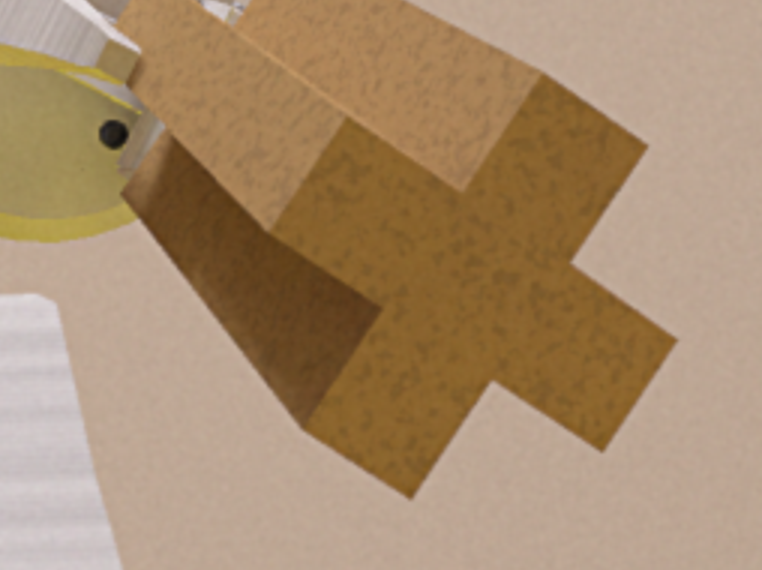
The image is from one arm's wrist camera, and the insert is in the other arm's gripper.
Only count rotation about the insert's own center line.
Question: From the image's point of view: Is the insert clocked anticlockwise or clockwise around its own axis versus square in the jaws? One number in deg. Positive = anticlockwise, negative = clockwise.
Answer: -6

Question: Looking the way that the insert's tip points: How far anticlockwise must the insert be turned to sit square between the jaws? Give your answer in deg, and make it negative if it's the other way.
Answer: -6

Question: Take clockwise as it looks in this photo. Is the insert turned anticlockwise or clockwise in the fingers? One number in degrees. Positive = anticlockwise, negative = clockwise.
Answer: -6

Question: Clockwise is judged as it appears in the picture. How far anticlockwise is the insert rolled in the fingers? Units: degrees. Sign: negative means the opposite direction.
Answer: -6
